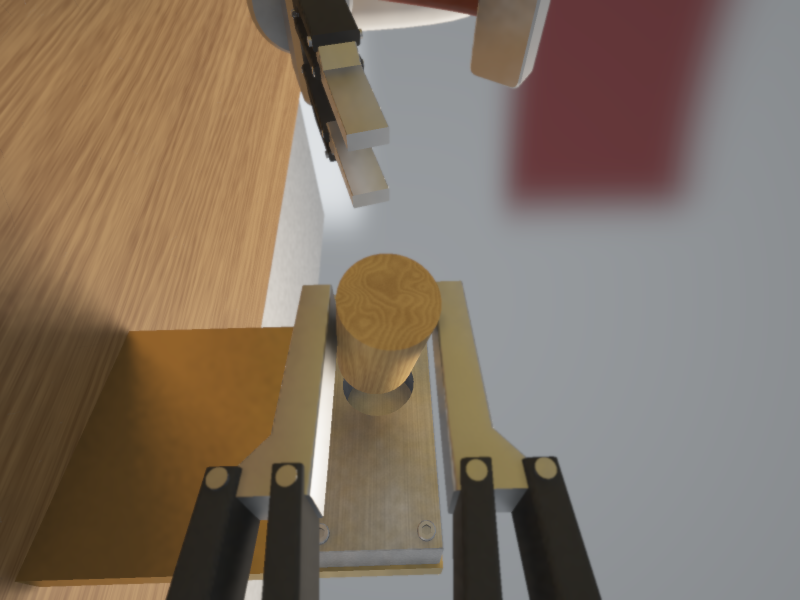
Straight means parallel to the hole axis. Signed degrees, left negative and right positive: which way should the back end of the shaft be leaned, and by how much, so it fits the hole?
-5.8°
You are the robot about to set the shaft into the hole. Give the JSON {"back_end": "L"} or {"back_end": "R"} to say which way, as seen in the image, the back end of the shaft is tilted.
{"back_end": "R"}
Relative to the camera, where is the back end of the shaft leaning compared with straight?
Toward the camera
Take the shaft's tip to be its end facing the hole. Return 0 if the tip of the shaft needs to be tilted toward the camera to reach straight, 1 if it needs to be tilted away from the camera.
0
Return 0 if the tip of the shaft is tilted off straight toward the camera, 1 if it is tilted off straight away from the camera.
1
